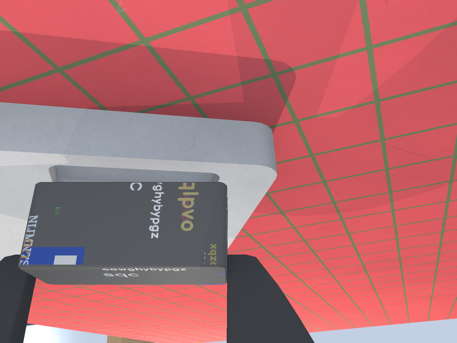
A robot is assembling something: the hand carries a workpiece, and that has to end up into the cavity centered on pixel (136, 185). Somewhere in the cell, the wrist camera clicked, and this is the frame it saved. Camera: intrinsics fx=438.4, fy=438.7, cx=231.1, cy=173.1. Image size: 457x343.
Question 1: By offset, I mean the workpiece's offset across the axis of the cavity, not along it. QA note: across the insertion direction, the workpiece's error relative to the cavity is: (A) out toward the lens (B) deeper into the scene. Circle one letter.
A
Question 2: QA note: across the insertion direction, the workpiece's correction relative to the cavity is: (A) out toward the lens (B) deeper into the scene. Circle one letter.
B
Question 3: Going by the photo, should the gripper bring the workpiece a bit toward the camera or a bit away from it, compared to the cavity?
A bit away from the camera, 20.0 mm.
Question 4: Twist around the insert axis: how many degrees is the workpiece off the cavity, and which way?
12°, counterclockwise
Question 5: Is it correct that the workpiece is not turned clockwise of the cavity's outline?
Yes
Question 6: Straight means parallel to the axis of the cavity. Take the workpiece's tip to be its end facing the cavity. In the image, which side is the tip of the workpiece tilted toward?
Right
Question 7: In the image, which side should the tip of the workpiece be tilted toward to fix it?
Left
